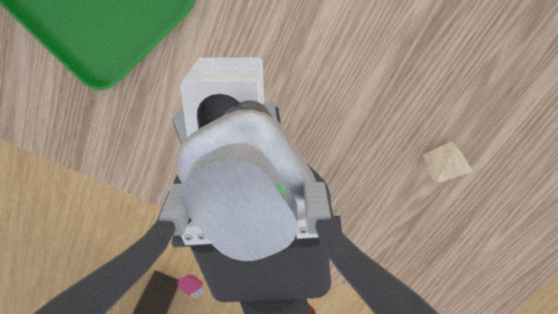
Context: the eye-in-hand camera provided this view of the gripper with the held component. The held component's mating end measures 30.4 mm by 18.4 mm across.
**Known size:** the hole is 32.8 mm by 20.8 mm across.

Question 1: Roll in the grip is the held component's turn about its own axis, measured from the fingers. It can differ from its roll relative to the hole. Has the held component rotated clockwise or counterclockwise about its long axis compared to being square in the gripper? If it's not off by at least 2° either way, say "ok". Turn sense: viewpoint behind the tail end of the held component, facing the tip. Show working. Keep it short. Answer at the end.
Across its tip, its midline runs from (241, 137) to (274, 120)
Square in the fingers, that would run from (238, 128) to (277, 129)
So it's rolled about 30° counterclockwise
Final answer: counterclockwise
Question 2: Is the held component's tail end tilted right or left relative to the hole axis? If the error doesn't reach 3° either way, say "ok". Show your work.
Tip at (258, 129)
50 mm back along its center line: (244, 191)
If it were straight, that would be at (247, 192)
The difference has a component of 3.0 px left
At about 2.91 px/mm, that's 3.0 / 2.91 = 1.0 mm
Its tail end leans asin(1.0 / 50) = 1° that way, so its tip points right
Final answer: ok
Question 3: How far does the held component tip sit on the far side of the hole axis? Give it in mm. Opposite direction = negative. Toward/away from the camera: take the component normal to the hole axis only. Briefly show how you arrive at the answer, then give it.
Tip at (258, 129), hole at (222, 129)
Gap along the axis ≈ 0.8 mm
Pushed straight in, it lands at (258, 128)
Its miss has a component of 10.0 px to the near side
Scale that way ≈ 1.97 px/mm
Offset = 10.0 / 1.97 = 5.1 mm
Final answer: -5.1
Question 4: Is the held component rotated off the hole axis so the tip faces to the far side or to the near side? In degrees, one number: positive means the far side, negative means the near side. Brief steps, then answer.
Tip at (258, 129)
50 mm back along its center line: (244, 191)
If it were straight, that would be at (247, 192)
The difference has a component of 0.1 px to the near side
At about 2.39 px/mm, that's 0.1 / 2.39 = 0.0 mm
Its tail end leans asin(0.0 / 50) = 0° that way
Final answer: 0
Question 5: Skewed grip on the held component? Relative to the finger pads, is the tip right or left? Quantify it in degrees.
3° right
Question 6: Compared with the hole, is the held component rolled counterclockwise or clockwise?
counterclockwise
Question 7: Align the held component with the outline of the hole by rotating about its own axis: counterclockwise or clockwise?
clockwise
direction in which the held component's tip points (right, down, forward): [0.05, -0.49, 0.87]
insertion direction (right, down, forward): [0.03, -0.50, 0.87]
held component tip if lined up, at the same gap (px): (222, 130)
